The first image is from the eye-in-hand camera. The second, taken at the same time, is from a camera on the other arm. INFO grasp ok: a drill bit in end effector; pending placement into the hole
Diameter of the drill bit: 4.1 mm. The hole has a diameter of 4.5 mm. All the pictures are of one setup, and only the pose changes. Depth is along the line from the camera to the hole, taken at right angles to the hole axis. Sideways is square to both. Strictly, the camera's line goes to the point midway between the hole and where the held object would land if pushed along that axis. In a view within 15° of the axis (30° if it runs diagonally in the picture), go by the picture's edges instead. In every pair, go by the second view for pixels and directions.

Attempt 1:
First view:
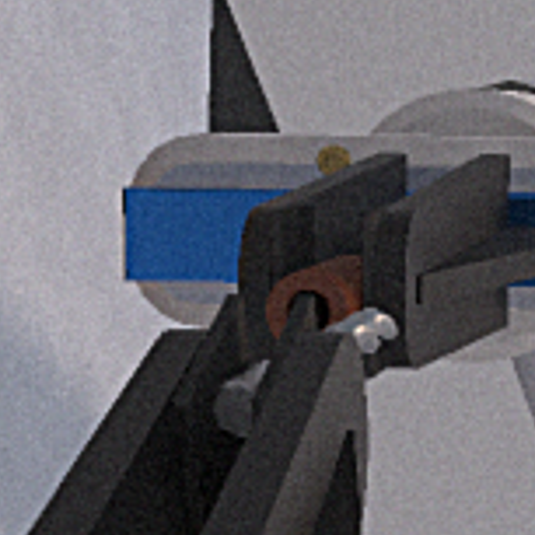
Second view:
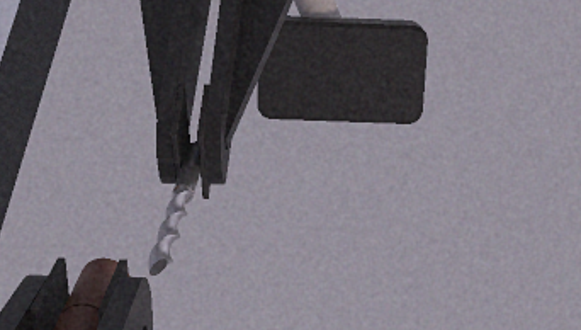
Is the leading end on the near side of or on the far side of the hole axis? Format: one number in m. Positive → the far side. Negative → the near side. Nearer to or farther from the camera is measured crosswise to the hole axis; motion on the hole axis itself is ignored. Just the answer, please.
-0.0034

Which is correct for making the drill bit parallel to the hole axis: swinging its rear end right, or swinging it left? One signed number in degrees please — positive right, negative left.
0.0
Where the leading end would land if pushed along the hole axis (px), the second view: [154, 279]

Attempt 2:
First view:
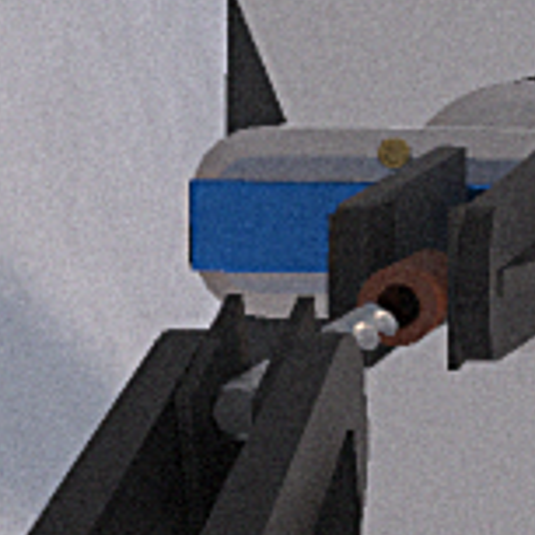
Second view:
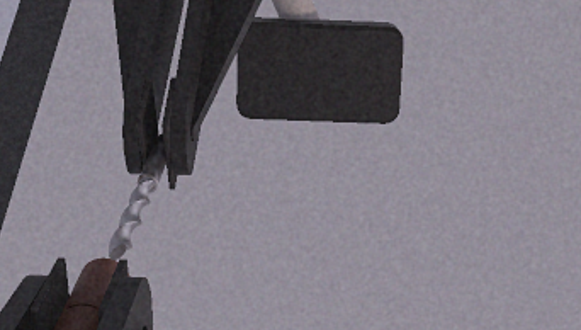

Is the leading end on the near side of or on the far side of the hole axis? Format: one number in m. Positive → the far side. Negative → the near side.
0.0000

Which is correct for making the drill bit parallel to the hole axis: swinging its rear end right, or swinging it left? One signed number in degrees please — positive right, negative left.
0.0
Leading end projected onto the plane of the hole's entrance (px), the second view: [105, 280]

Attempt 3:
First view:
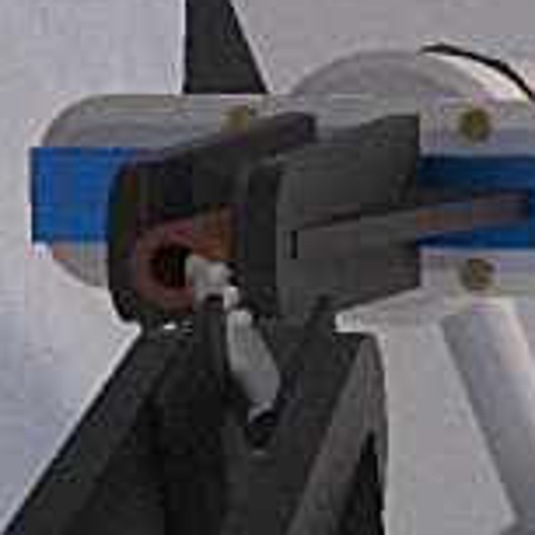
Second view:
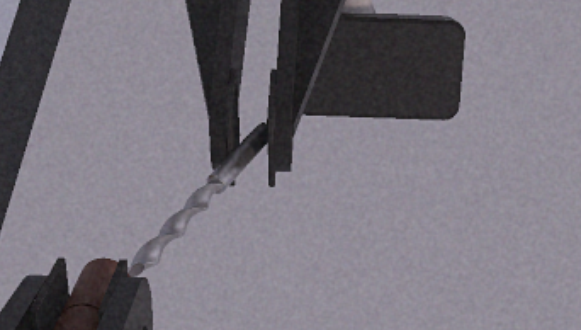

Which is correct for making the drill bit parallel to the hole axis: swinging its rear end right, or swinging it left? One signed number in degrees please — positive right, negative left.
-14.4
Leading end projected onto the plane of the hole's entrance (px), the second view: [132, 281]

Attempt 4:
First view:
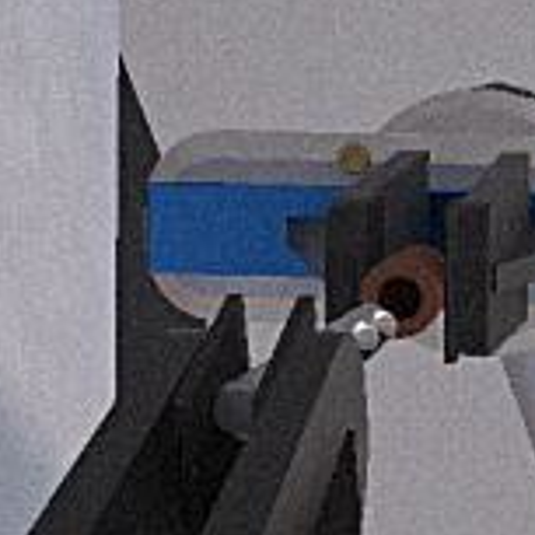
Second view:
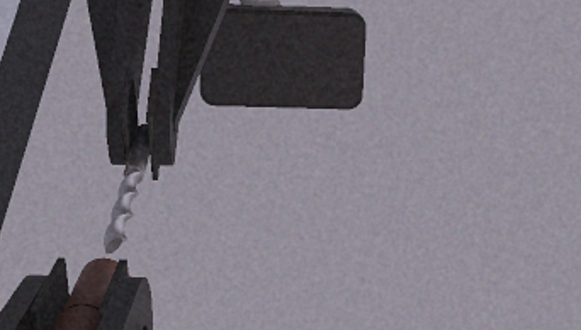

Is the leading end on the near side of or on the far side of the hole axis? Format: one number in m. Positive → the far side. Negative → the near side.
-0.0005

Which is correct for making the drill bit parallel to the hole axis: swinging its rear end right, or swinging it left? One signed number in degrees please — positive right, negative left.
3.5
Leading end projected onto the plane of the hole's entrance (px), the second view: [100, 275]

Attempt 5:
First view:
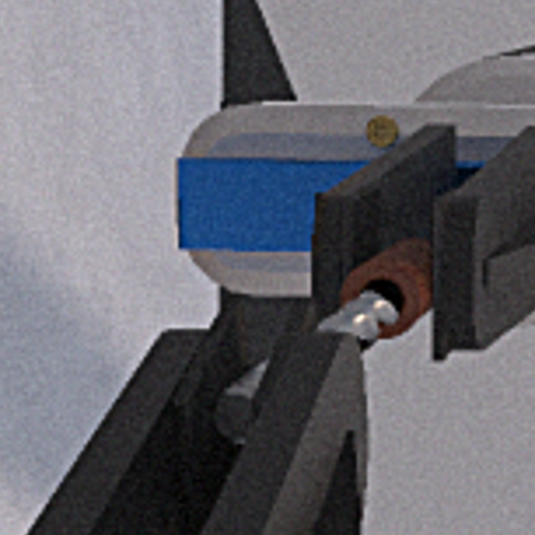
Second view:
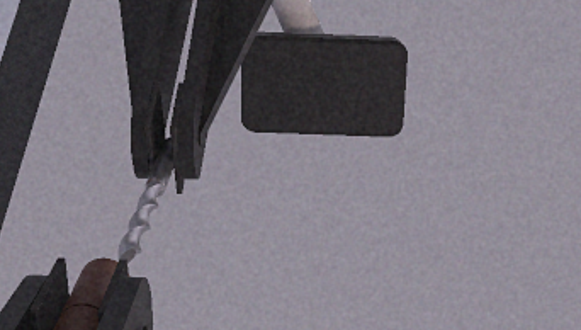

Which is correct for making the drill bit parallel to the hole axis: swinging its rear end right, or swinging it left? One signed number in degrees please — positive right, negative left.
0.0
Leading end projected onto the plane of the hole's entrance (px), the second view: [115, 284]
